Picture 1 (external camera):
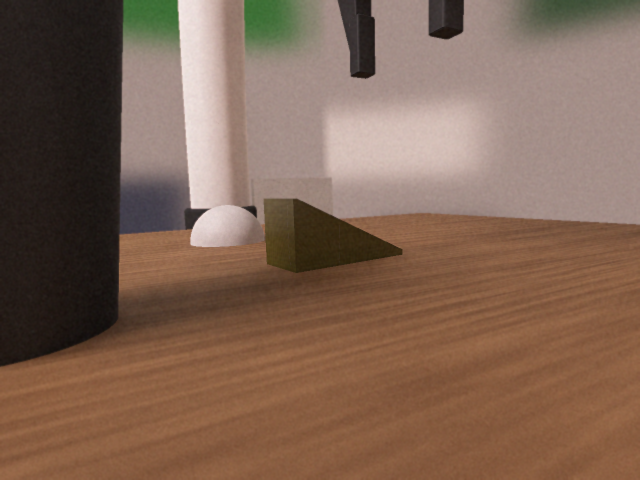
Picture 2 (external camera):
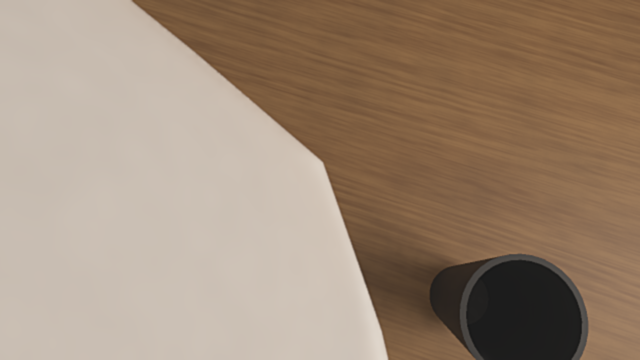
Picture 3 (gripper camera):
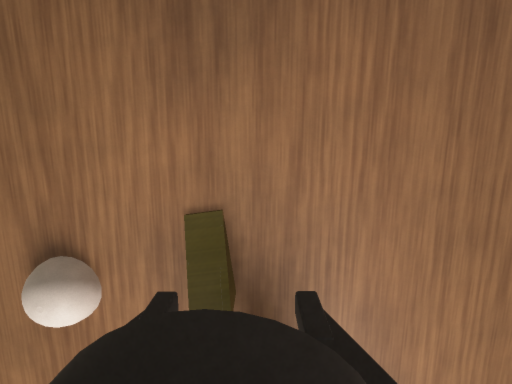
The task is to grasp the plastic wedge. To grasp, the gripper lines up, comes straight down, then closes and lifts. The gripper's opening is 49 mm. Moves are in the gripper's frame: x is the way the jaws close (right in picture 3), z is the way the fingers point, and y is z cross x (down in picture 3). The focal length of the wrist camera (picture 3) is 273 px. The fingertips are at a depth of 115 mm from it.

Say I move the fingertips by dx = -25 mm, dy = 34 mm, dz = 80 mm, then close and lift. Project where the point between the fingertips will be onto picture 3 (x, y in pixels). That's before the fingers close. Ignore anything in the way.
(212, 282)

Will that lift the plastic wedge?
Yes
